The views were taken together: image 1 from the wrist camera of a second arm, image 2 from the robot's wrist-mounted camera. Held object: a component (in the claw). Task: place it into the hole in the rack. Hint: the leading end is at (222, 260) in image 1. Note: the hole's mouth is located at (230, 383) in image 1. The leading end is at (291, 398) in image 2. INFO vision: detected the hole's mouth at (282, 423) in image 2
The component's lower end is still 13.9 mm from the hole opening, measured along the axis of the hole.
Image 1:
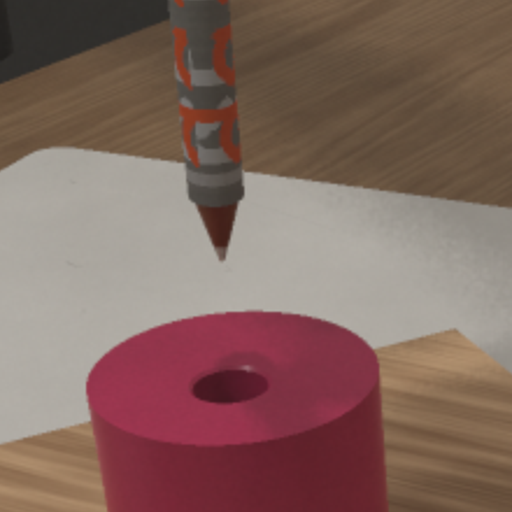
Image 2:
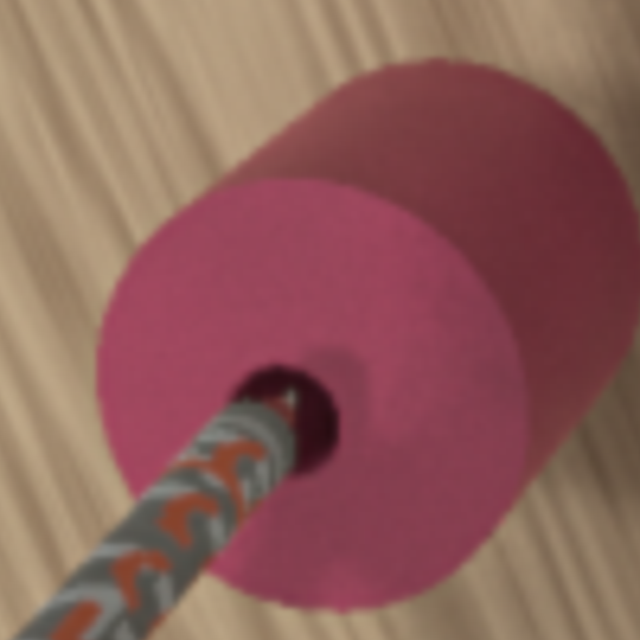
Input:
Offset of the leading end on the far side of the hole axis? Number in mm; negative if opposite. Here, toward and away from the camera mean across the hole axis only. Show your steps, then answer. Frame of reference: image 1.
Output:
Image 1: leading end at (222, 260), hole at (230, 383)
Image 2: leading end at (291, 398), hole at (282, 423)
Let g be the gap along the axis, d the offset away from image 1's camera, and s the offset to the right in image 1
s ≈ 1.0 mm
In image 1 it looks 16.7 mm out along the axis: 0.89 g + 0.46 d = 16.7
In image 2 it looks -1.9 mm out along the axis: 0.47 g - 0.86 d - 0.17 s = -1.9
Solving: g = 13.8 mm, d = 9.6 mm
Answer: 9.6
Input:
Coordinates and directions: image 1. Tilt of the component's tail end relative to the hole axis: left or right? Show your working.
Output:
Leading end at (222, 260)
30 mm back along its center line: (202, 41)
If it were straight, that would be at (195, 38)
The difference has a component of 6.5 px right
At about 8.12 px/mm, that's 6.5 / 8.12 = 0.8 mm
Its tail end leans asin(0.8 / 30) = 2° that way, so its leading end points left
Answer: right
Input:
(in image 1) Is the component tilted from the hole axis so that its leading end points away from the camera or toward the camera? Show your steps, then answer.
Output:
If it were straight, the component would be seen about 67° from end-on
It's seen about 64° from end-on
Its tail end leans 67 - 64 = 3° toward the camera, so its leading end points away from the camera
Answer: away
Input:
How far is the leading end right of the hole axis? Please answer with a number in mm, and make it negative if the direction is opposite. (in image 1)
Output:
1.0
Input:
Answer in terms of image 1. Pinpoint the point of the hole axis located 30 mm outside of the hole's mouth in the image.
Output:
(204, 171)
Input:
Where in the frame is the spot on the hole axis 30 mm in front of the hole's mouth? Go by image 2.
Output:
(157, 550)
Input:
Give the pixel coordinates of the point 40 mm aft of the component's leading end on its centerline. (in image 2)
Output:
(107, 609)
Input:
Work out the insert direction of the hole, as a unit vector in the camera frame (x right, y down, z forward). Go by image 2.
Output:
[0.41, -0.44, 0.80]
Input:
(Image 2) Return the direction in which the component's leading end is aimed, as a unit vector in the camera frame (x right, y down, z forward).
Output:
[0.41, -0.49, 0.77]
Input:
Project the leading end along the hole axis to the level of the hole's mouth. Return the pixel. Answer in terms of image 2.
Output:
(345, 344)
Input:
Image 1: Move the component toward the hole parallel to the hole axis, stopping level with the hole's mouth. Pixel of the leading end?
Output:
(233, 352)
